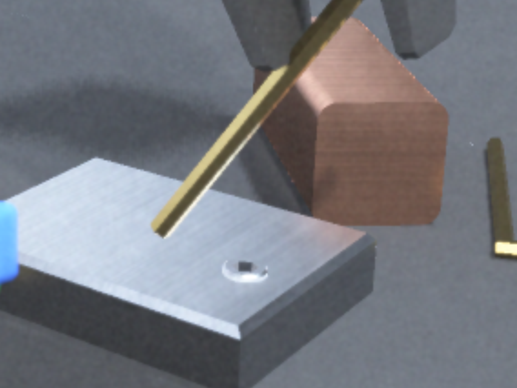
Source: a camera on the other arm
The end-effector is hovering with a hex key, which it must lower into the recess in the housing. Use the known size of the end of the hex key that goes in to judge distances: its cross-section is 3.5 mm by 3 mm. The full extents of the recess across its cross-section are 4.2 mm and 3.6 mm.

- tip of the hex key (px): (159, 230)
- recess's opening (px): (245, 266)
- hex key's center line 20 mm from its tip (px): (235, 136)
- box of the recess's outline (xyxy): [232, 261, 257, 271]
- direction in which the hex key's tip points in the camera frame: [-0.50, 0.73, 0.47]
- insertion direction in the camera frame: [-0.01, 0.96, 0.27]
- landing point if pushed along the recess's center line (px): (156, 300)

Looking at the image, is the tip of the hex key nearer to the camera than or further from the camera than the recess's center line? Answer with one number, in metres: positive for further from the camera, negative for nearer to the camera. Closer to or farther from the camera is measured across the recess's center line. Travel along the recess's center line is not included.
-0.014

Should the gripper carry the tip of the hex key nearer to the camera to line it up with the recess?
no

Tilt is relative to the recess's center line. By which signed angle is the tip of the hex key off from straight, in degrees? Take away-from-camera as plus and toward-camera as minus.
+12.4°

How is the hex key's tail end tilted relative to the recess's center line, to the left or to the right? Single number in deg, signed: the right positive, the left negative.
31.6

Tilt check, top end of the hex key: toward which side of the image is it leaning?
Right

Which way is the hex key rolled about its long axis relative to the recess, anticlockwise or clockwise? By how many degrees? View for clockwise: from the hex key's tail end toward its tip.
Unclear from this view: somewhere between 23.0 degrees clockwise and 13.0 degrees anticlockwise. A closer look or another angle would help.
